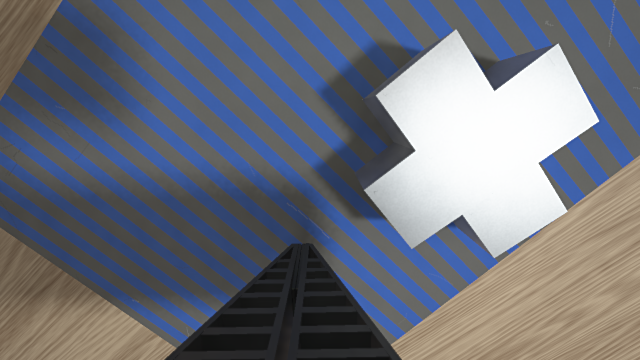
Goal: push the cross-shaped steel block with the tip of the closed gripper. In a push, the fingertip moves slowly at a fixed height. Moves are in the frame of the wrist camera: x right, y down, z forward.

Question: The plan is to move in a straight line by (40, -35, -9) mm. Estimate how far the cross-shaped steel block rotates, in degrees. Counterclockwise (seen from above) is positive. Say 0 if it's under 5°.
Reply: 0

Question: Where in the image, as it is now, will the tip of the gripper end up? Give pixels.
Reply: (393, 179)
